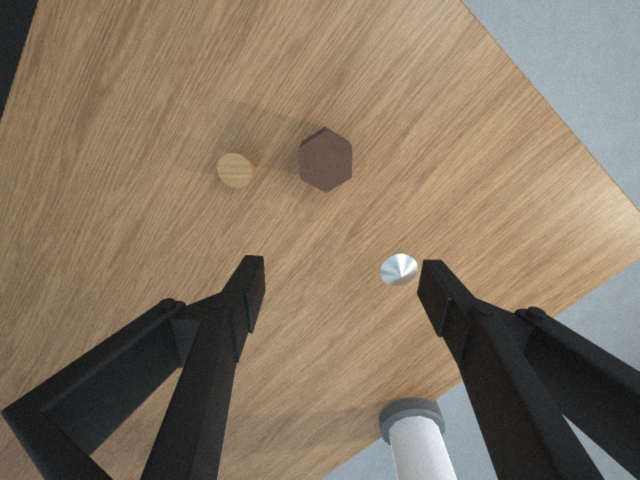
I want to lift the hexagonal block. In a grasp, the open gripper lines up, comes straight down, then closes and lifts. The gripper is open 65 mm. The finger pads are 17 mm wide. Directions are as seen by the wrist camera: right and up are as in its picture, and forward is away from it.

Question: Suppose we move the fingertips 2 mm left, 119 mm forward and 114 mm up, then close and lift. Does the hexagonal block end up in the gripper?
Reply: No
